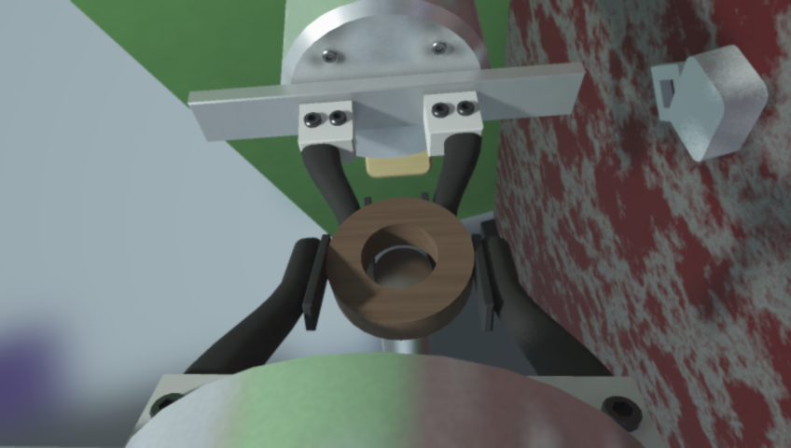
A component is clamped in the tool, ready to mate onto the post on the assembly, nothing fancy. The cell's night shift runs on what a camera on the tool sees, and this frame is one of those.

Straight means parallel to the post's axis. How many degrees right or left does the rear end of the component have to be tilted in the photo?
3.0° right.
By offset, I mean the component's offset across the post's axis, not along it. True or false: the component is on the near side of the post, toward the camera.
True
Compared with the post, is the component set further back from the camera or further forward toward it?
Further forward
